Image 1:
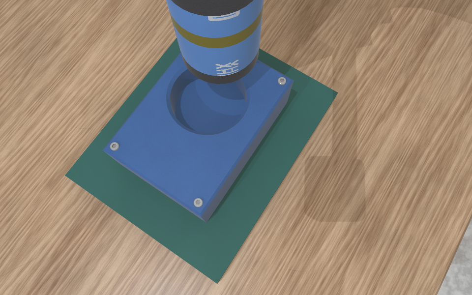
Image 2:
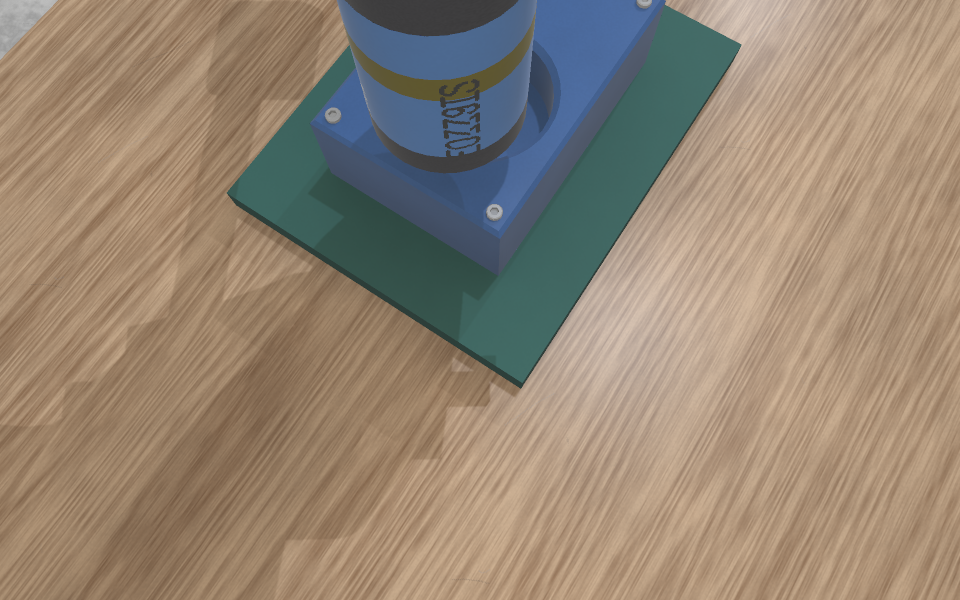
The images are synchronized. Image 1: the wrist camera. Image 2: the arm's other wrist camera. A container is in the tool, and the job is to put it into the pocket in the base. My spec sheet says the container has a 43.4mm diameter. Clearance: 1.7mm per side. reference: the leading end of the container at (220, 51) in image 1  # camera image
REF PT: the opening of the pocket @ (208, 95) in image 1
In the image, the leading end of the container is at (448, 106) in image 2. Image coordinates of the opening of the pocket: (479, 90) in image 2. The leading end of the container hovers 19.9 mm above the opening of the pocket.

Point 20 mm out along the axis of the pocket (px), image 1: (205, 79)
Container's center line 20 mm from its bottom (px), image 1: (218, 29)
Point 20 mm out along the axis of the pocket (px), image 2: (478, 50)
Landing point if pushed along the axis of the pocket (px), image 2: (451, 141)
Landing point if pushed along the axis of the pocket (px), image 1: (222, 68)
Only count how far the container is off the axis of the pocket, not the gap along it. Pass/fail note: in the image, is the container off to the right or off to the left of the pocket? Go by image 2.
Off to the left
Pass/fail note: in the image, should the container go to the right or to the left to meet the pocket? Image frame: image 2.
To the right
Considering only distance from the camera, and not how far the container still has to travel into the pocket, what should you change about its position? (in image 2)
Move it farther from the camera
